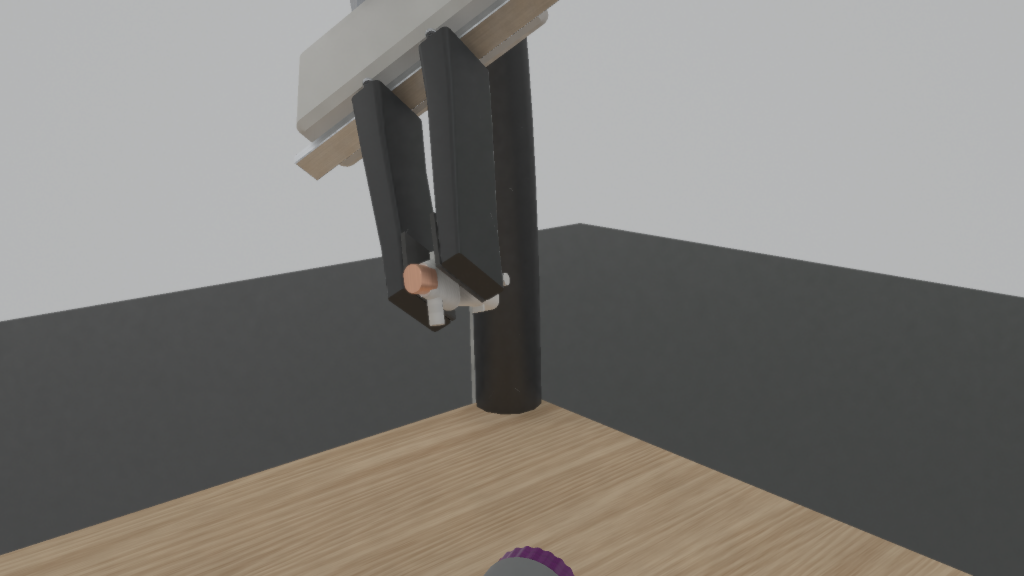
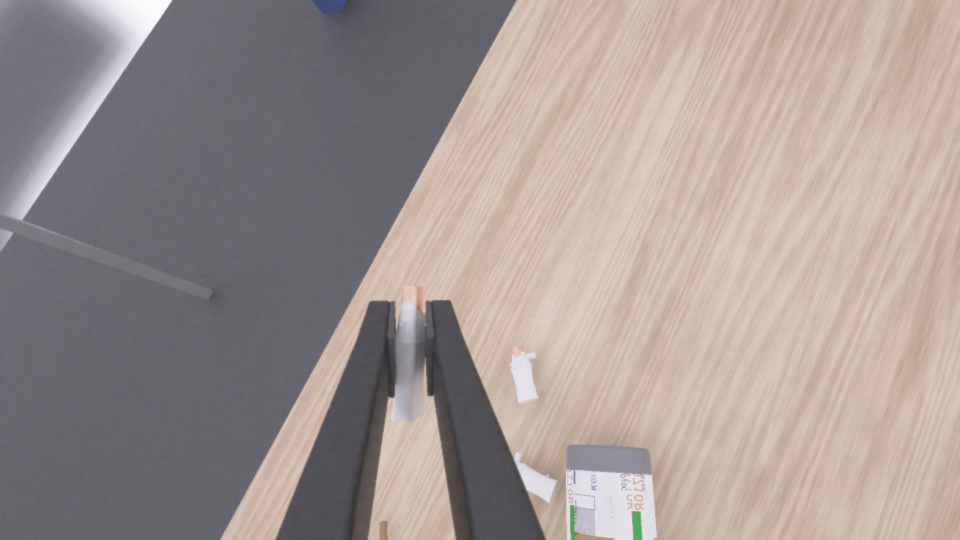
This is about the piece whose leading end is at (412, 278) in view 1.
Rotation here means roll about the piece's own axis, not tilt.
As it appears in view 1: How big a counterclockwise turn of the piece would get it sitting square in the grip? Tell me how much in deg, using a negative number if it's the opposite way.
20
